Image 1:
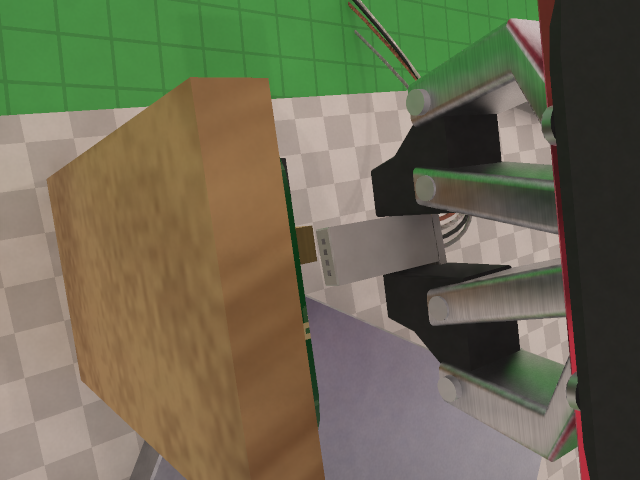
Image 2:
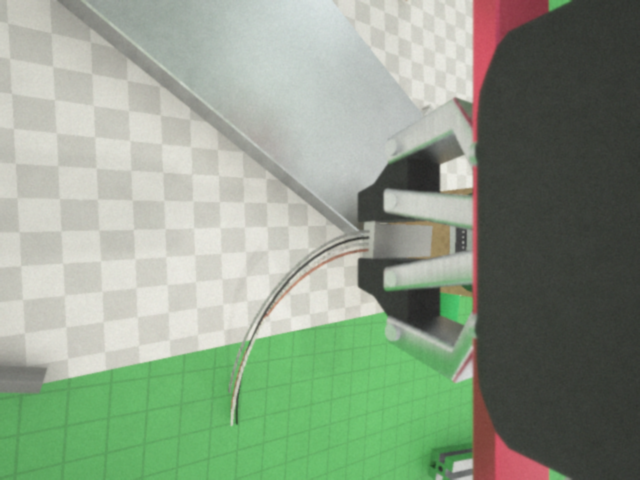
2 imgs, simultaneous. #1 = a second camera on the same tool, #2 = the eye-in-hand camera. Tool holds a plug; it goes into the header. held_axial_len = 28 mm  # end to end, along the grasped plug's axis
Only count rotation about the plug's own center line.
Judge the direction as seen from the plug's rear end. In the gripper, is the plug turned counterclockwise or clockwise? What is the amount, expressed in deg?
clockwise, 5.1 deg
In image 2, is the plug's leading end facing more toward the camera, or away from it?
away
